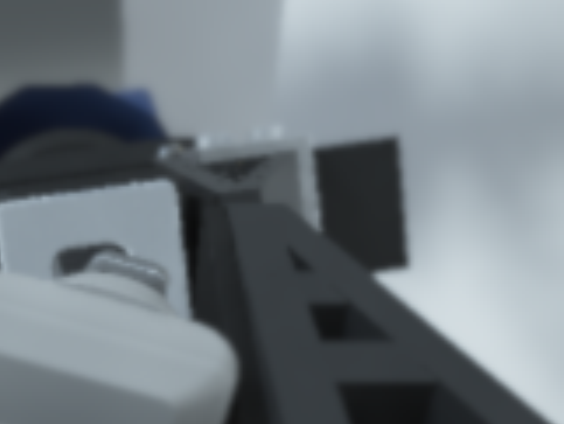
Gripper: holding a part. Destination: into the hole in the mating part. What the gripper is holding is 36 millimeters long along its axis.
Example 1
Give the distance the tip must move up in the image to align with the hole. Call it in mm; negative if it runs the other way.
-0.4
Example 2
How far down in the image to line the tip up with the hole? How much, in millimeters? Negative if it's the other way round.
0.4
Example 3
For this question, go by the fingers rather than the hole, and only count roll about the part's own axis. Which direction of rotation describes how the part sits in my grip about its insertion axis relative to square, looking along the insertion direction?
Clockwise
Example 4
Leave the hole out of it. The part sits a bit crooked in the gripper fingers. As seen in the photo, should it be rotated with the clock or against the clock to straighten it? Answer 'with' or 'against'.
against
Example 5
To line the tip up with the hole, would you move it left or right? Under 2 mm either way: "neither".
Left
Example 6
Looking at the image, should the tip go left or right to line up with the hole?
Left
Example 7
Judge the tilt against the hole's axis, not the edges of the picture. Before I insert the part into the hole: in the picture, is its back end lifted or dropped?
Dropped
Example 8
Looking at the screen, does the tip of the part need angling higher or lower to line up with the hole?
Lower
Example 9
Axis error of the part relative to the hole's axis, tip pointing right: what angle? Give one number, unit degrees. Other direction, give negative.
6
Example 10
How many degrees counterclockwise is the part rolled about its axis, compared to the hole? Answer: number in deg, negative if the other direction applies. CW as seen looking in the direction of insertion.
-22
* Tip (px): (130, 274)
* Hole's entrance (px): (92, 265)
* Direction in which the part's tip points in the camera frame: [0.13, -0.26, 0.96]
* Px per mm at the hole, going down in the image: 9.9
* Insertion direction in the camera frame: [0.03, -0.17, 0.98]
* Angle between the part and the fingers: 26°
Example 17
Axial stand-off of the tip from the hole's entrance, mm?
Unclear from nearly end-on: probably 9 to 20 mm. A look from the side would help.
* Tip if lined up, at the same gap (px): (87, 278)
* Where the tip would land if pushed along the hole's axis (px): (129, 261)
